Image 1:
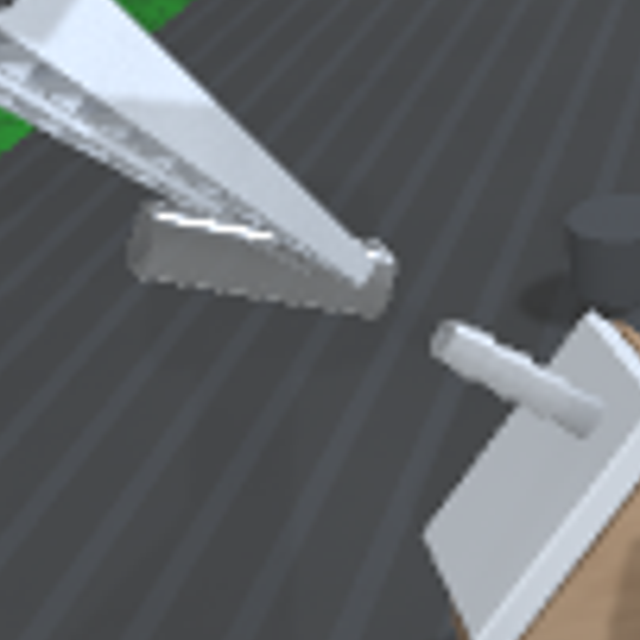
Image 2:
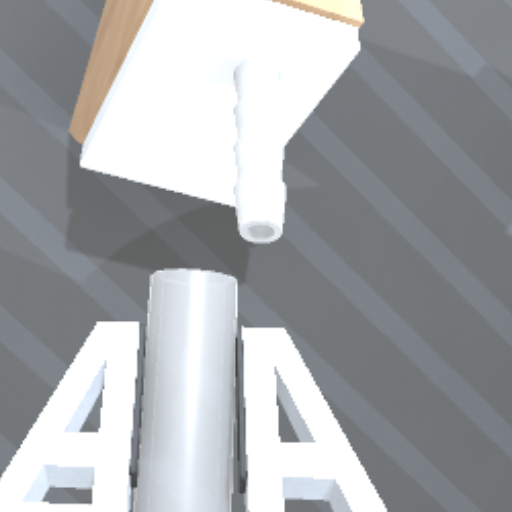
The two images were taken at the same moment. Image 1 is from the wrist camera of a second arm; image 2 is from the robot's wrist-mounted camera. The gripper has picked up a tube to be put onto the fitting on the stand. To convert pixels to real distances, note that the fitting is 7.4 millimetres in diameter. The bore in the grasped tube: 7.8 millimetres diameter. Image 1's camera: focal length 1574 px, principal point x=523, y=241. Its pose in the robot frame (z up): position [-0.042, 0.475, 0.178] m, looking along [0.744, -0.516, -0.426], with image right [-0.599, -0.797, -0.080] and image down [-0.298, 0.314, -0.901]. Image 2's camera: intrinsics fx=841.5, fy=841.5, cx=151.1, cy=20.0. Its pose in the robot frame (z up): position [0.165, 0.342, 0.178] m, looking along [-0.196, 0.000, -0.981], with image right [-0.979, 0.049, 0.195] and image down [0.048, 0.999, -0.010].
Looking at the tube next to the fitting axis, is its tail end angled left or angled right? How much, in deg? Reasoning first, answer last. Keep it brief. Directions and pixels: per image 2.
Leading end at x=194, y=277
20 mm back along its center line: x=184, y=457
If it were straight, that would be at x=188, y=448
The difference has a component of 5.3 px left
At about 9.02 px/mm, that's 5.3 / 9.02 = 0.6 mm
Its tail end leans asin(0.6 / 20) = 2° that way, so its leading end points right
So: left, 2°
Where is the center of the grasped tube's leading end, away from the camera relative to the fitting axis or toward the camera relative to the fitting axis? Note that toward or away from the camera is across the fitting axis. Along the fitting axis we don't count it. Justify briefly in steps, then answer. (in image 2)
Image 2: leading end at x=194, y=277, fitting at x=260, y=231
Image 1: leading end at x=379, y=280, fitting at x=443, y=337
Let g be the gap along the axis, d the offset away from image 2's camera, and s the offset to the right in image 2
s ≈ -8.5 mm
In image 2 it looks 5.6 mm out along the axis: 0.85 g + 0.52 d + 0.02 s = 5.6
In image 1 it looks -2.8 mm across the axis (down is positive): 0.99 d - 0.14 s = -2.8
Solving: g = 9.3 mm, d = -4.0 mm
So: toward
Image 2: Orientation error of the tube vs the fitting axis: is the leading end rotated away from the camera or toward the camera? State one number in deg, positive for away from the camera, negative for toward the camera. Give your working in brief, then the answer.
If it were straight, the tube would be seen about 62° from end-on
It's seen about 79° from end-on
Its tail end leans 79 - 62 = 17° away from the camera, so its leading end points toward the camera
So: -17
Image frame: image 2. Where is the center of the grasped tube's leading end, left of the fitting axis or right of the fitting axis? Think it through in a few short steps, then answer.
Leading end at x=194, y=277, fitting at x=260, y=231
Gap along the axis ≈ 9.2 mm
Pushed straight on, it lands at x=196, y=213
Its miss has a component of 64.2 px left
Scale that way ≈ 7.51 px/mm
Offset = 64.2 / 7.51 = 8.5 mm
So: left
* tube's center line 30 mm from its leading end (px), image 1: x=182, y=245
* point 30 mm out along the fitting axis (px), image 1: x=271, y=243
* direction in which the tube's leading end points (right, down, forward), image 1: [0.86, 0.18, 0.48]
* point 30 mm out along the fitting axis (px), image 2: x=266, y=472
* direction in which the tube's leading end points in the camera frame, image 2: [0.08, -0.88, 0.46]
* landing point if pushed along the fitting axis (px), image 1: x=428, y=307
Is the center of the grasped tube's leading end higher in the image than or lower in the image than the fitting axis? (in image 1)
higher
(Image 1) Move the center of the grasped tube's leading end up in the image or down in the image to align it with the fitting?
down
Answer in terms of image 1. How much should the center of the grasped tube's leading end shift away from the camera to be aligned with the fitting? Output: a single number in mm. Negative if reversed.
-9.0
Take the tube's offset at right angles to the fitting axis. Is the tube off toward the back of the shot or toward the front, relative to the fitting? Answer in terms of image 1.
Toward the back
